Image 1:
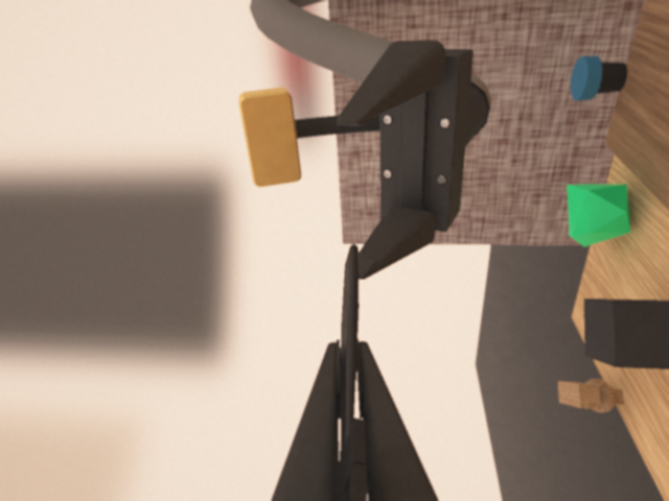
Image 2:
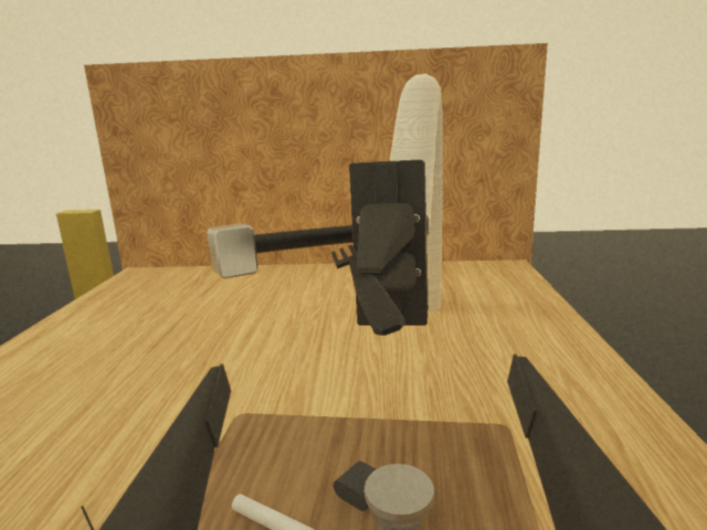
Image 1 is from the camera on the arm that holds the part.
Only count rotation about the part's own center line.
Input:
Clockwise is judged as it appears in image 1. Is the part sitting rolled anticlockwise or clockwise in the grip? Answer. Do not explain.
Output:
clockwise
